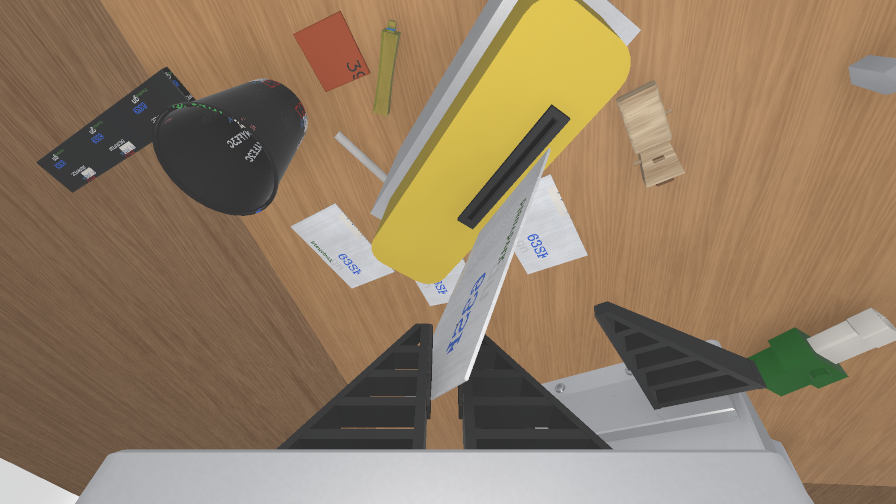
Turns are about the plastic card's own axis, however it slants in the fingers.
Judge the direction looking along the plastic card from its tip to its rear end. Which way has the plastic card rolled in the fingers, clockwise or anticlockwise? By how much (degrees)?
23° anticlockwise
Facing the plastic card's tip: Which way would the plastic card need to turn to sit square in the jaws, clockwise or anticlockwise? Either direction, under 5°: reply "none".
Clockwise
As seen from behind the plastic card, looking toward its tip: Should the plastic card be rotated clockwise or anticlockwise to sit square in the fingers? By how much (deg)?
23° anticlockwise
